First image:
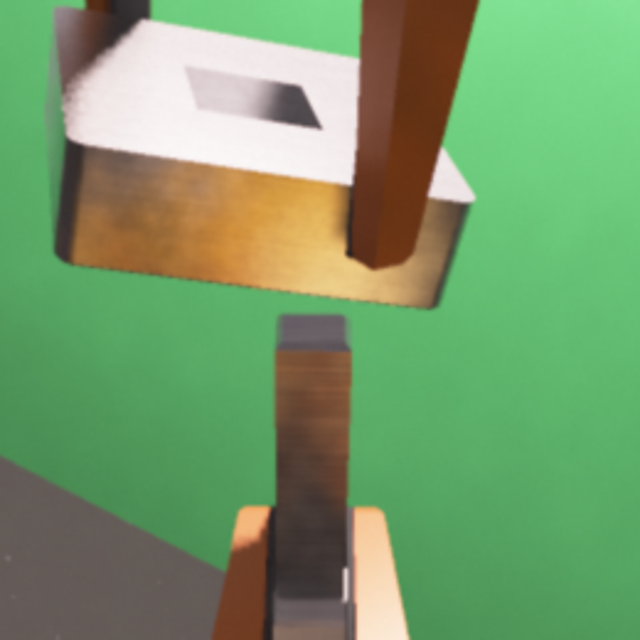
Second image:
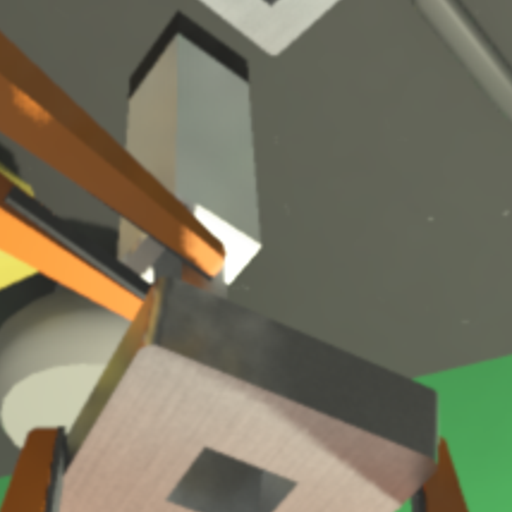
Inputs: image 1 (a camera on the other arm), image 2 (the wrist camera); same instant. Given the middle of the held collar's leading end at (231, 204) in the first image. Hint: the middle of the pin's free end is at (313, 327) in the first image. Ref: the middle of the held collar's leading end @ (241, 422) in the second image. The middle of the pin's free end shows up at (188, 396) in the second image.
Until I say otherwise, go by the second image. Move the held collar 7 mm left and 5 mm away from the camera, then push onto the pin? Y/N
No. Swing the held collar's tail end 8 degrees right and 9 degrees towards the camera, pivoting on its leading end. Turn it 11 degrees clockwise, as seen from its tail end. Then make that move, and slide it straight on.
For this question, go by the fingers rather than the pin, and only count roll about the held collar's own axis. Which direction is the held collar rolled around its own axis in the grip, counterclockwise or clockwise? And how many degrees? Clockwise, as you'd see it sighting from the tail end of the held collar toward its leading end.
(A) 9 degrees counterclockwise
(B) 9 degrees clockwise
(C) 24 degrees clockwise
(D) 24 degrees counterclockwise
C
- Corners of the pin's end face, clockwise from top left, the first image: (282, 313), (345, 314), (345, 342), (281, 341)
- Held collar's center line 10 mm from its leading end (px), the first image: (250, 104)
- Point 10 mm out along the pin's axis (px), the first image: (315, 234)
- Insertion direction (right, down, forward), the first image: [-0.02, 0.79, 0.61]
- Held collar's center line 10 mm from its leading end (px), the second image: (231, 487)
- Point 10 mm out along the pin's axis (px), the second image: (188, 446)
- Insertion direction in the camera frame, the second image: [-0.05, -0.70, 0.72]
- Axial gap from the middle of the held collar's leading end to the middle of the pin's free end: 12 mm
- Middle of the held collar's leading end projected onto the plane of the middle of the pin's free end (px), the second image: (238, 361)
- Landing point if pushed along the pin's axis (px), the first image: (234, 318)
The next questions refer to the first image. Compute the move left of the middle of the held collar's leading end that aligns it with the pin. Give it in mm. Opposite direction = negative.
-8
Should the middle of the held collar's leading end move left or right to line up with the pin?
Right
